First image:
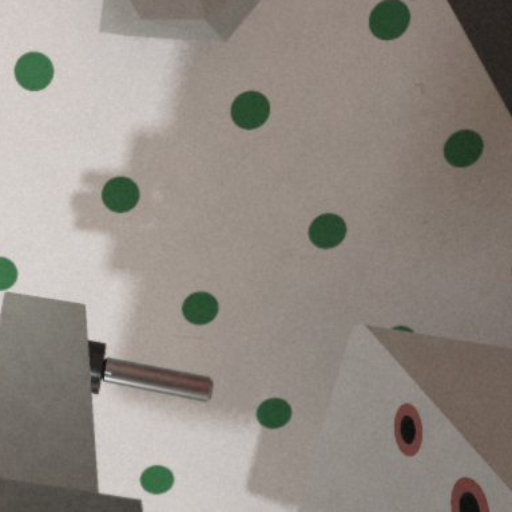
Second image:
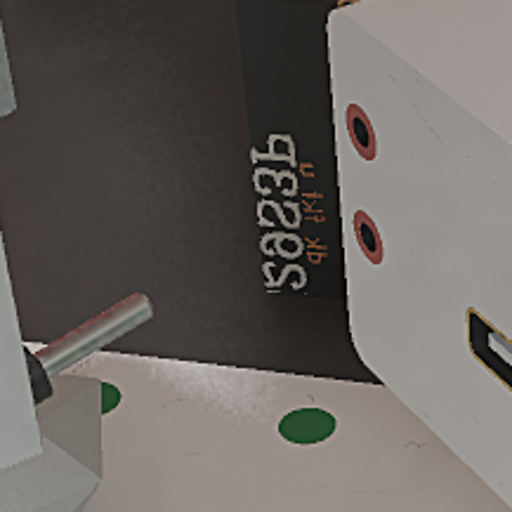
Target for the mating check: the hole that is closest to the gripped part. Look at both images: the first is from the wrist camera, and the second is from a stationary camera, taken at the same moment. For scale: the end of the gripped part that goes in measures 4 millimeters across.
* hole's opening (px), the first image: (407, 429)
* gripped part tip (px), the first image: (211, 390)
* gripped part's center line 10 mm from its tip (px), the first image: (150, 378)
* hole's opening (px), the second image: (368, 237)
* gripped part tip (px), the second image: (147, 302)
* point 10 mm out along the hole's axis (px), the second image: (308, 260)
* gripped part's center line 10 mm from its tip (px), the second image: (86, 339)
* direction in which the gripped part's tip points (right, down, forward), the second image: [0.78, -0.53, 0.34]
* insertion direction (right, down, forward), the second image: [0.83, -0.37, 0.42]
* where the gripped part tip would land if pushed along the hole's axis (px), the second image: (359, 222)
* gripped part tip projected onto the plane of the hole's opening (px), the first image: (415, 422)
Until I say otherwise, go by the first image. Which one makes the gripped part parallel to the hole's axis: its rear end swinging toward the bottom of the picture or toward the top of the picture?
down
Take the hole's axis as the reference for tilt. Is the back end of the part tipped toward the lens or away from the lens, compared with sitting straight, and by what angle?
Away from the lens, 10°
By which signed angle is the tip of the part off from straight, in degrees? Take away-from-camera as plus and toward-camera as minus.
-10°
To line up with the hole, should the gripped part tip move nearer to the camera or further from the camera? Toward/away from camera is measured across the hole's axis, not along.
further
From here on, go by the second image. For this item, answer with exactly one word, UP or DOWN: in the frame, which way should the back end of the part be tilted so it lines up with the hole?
UP
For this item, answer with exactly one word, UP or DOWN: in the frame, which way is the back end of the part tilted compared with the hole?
DOWN
